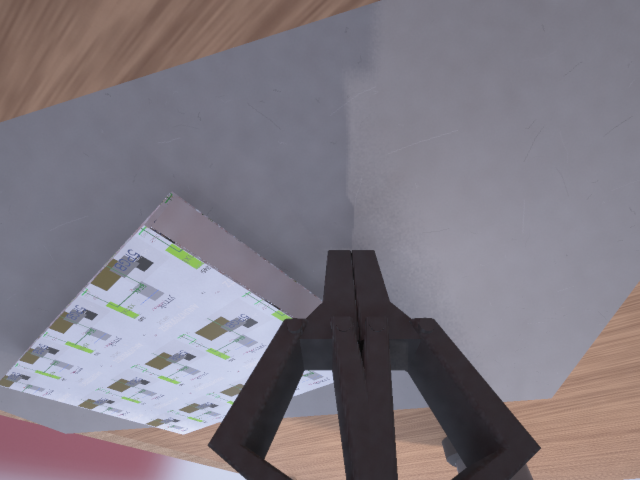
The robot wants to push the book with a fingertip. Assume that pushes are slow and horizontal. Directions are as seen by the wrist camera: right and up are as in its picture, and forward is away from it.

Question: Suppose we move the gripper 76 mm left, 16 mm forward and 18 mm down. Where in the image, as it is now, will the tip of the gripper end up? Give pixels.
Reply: [193, 300]

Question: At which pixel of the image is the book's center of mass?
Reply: [179, 359]

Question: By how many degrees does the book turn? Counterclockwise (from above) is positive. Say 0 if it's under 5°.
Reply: 14
